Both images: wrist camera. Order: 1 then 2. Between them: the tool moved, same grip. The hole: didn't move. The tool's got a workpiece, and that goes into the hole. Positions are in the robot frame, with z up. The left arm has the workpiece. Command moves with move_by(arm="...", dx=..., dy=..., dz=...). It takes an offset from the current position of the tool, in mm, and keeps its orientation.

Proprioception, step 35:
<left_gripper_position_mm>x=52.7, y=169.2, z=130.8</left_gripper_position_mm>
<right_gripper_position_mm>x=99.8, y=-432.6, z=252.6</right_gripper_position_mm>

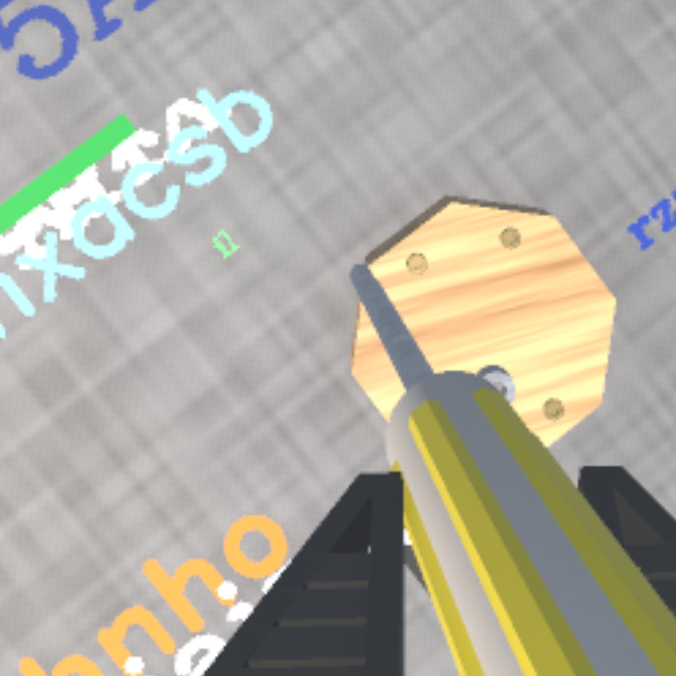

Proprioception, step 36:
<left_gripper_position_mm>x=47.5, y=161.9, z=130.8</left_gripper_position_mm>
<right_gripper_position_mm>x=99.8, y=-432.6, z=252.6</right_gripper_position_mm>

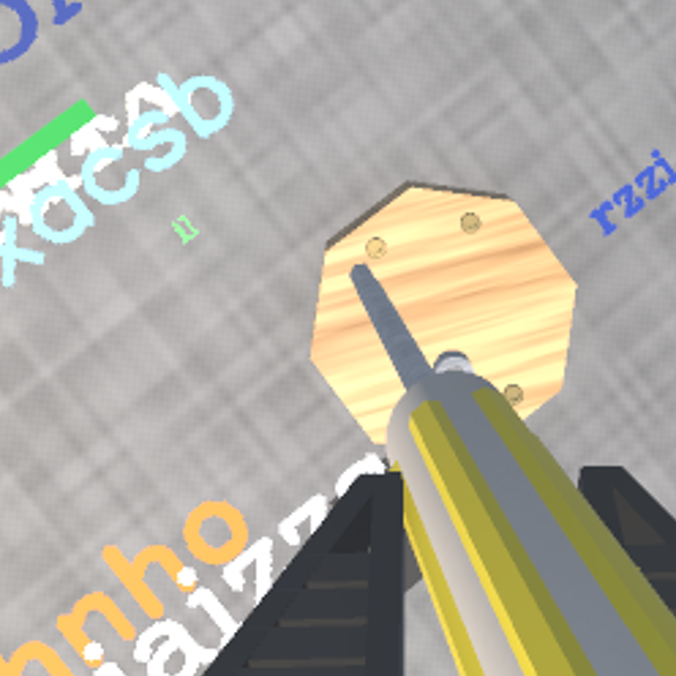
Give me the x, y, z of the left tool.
x=47.5, y=161.9, z=130.8

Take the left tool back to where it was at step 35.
move_by(arm="left", dx=5.2, dy=7.3, dz=0.0)

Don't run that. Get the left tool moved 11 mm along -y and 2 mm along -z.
move_by(arm="left", dx=0.0, dy=-11.0, dz=-2.0)
